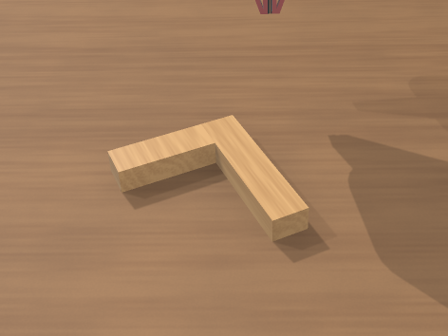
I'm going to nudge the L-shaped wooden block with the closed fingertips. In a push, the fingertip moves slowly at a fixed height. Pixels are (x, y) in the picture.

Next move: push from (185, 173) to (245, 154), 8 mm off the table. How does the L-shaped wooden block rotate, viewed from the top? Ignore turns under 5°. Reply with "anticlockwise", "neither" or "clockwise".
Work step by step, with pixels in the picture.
In the picture, it goes mostly right.
The center of mass is at (215, 166).
The push's line passes through the center of mass.
Pushing right, through the center of mass, slides it with almost no turn.
Answer: neither
